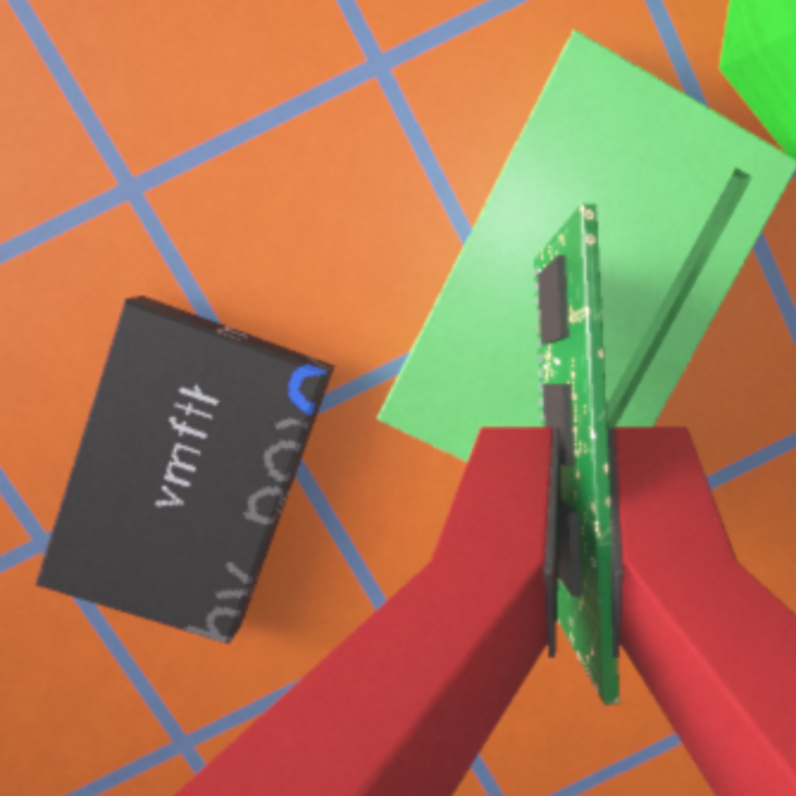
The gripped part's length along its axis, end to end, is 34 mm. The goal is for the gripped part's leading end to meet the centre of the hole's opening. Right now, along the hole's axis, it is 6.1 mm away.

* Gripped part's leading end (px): x=546, y=430
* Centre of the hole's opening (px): x=661, y=323
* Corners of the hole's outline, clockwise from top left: x=735, y=167, x=753, y=176, x=591, y=472, x=574, y=463
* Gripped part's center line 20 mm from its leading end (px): x=573, y=441
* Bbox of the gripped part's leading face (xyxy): [533, 263, 559, 600]
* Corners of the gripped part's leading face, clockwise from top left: x=533, y=263, x=544, y=263, x=559, y=599, x=548, y=600
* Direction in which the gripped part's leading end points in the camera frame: [-0.21, 0.04, 0.98]
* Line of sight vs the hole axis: 12.9°
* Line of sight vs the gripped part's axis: 9.7°
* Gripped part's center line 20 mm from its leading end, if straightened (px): x=551, y=478
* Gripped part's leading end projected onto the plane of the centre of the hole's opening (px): x=545, y=419
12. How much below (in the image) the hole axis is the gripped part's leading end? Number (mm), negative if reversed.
+14
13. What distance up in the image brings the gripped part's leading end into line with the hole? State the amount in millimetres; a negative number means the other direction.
+14
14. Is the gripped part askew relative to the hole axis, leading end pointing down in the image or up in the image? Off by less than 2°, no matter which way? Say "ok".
Down
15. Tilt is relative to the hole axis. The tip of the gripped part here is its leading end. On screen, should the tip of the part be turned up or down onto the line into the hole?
up
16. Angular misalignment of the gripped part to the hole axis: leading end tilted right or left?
Left
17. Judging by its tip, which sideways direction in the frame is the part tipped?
Left
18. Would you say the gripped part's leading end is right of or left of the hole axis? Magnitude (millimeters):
17 mm left
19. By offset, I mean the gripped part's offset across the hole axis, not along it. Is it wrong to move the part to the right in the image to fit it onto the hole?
No
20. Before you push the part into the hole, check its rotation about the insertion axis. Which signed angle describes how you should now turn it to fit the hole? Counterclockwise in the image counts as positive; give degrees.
-29.1°
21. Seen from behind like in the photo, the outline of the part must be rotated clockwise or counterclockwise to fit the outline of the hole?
clockwise
